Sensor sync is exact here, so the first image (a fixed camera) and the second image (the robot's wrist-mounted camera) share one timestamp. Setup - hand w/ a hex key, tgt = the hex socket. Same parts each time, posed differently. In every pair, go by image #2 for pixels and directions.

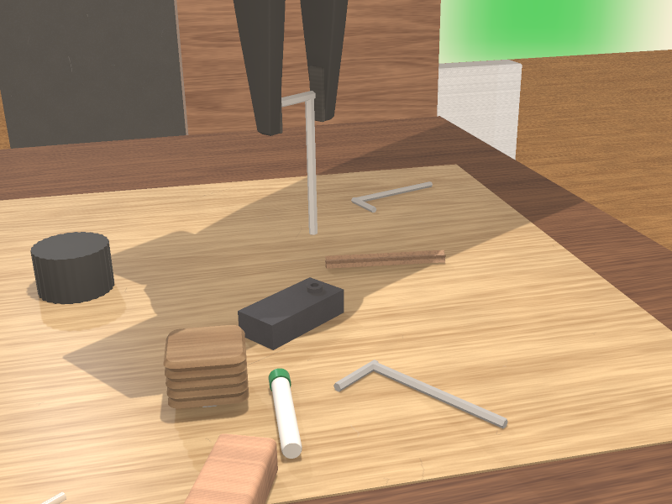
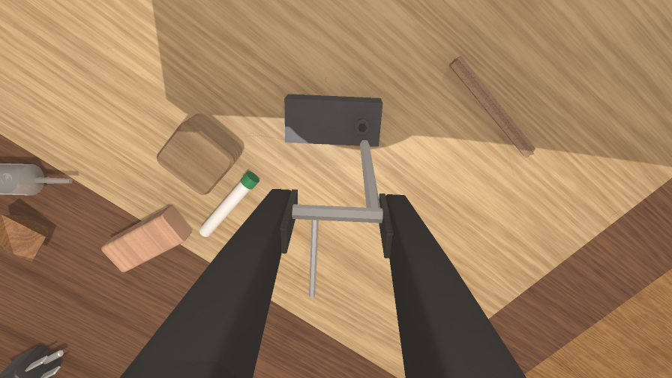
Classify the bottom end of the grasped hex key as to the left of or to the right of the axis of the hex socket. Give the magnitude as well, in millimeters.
0 mm
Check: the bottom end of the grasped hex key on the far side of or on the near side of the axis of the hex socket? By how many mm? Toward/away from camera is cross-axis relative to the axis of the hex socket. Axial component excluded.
0 mm

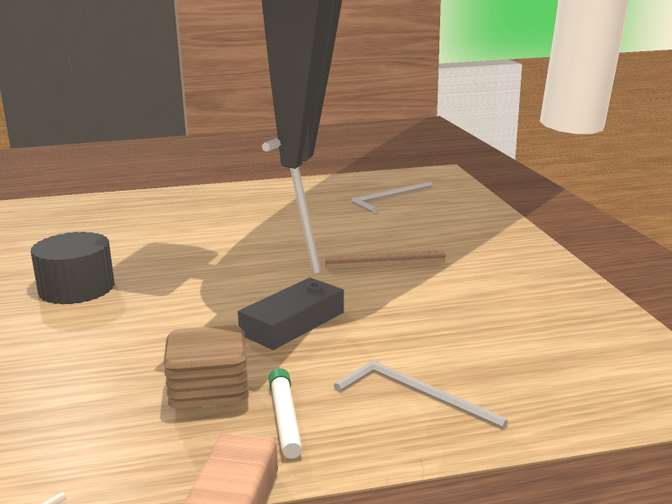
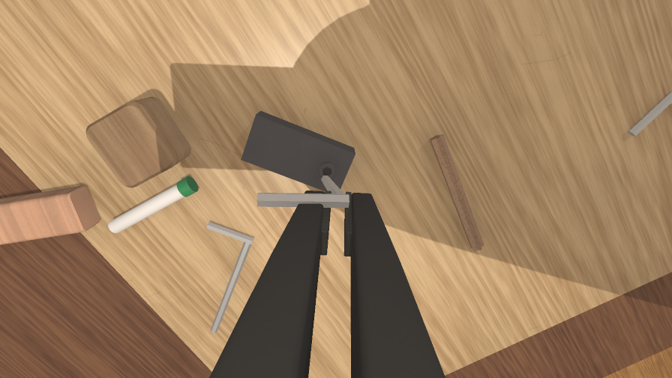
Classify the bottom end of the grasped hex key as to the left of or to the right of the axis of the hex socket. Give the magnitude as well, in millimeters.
Left, 1 mm
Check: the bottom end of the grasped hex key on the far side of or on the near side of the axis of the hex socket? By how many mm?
Far side, 2 mm
